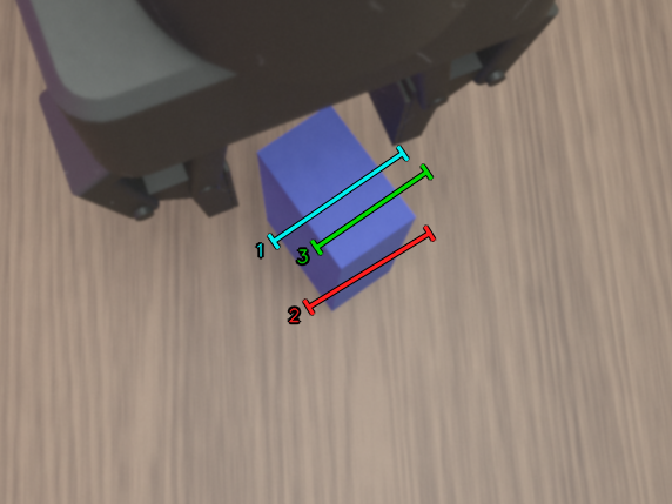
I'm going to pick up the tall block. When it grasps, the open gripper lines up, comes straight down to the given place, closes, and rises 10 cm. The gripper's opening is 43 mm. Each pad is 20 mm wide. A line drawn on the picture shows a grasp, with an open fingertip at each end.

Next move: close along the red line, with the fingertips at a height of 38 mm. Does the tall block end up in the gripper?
Yes
